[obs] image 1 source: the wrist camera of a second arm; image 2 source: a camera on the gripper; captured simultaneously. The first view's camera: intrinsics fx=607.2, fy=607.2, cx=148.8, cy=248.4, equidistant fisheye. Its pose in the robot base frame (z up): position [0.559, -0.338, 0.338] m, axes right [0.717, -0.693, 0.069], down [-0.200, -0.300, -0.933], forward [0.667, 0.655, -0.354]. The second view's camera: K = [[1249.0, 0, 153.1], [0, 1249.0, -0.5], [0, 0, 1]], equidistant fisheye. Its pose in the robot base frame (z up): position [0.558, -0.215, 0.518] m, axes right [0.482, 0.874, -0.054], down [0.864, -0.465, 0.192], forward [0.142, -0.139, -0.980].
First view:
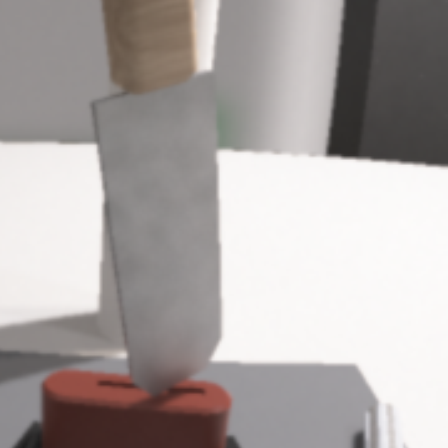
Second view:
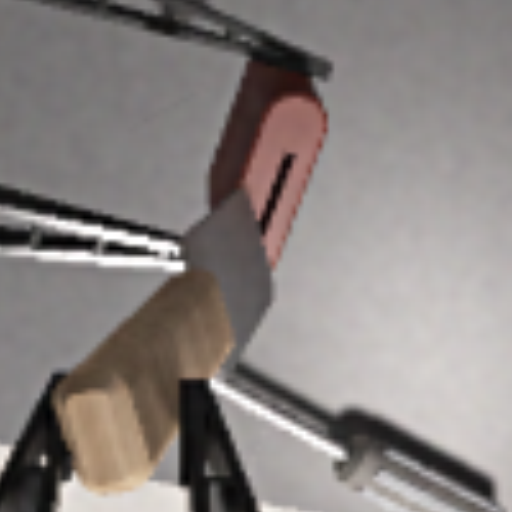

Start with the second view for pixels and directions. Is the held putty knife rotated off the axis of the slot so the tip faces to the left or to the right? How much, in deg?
Right, 9 degrees

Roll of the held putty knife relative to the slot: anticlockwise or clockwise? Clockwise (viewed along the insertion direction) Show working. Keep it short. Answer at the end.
Across its tip, its midline runs from (251, 203) to (270, 271)
Matched to the slot, that would run from (272, 204) to (248, 269)
So it's rolled about 35° anticlockwise
=> Anticlockwise

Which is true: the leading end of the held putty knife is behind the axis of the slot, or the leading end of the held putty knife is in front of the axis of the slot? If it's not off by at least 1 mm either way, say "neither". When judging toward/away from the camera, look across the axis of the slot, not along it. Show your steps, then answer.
The second view: tip at (260, 237), slot at (270, 206)
The first view: tip at (180, 381), slot at (151, 387)
Let g be the gap along the axis, d the offset away from the second view's camera, and s the offset to the right in the second view
s ≈ -3.6 mm
In the second view it looks 6.3 mm out along the axis: 0.38 g + 0.93 d + 0.02 s = 6.3
In the first view it looks 2.0 mm out along the axis: 0.86 g + 0.26 d + 0.44 s = 2.0
Solving: g = 2.4 mm, d = 5.9 mm
=> Behind

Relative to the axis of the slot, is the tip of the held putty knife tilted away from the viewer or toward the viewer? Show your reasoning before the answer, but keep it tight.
Tip at (260, 237)
50 mm back along its center line: (224, 283)
If it were straight, that would be at (281, 340)
The difference has a component of 62.2 px toward the viewer
At about 4.76 px/mm, that's 62.2 / 4.76 = 13.1 mm
Its tail end leans asin(13.1 / 50) = 15° that way, so its tip points away from the viewer
=> Away

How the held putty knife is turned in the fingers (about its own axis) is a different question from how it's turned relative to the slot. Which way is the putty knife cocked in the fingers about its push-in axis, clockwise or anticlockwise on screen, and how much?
anticlockwise, 20°

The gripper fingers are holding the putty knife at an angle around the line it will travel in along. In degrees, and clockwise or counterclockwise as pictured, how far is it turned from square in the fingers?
20 degrees, counterclockwise
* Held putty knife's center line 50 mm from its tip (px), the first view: (165, 201)
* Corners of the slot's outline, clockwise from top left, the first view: (98, 380), (204, 389), (205, 394), (96, 385)
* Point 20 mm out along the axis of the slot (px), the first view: (157, 313)
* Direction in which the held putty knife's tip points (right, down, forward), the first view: [0.09, 0.83, 0.54]
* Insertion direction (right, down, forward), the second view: [0.00, -0.21, 0.98]
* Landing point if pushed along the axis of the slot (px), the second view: (259, 233)
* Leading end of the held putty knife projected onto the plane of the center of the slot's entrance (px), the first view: (179, 389)

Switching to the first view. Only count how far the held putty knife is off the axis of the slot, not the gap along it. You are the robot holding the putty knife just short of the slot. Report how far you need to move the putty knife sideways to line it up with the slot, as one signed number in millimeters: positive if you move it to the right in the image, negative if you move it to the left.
-6.9 mm

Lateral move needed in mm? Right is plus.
-6.9 mm
